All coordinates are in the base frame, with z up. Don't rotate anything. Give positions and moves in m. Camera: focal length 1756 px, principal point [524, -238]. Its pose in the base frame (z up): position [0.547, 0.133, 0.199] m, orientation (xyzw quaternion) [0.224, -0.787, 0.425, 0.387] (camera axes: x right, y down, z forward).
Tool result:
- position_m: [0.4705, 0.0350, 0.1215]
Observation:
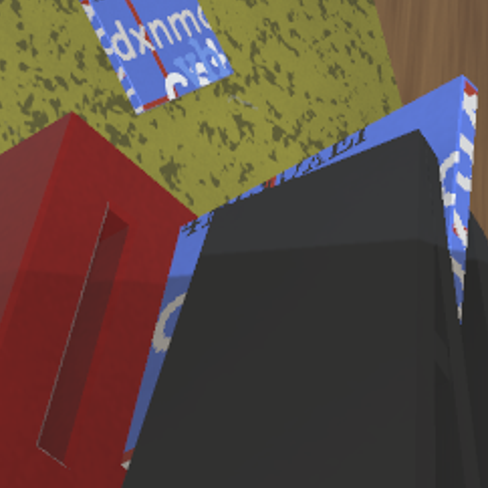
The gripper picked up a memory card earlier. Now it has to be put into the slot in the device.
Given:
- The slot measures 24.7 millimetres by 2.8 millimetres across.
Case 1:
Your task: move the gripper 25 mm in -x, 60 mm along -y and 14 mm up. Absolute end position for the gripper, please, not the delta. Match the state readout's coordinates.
[0.4455, -0.0250, 0.1355]
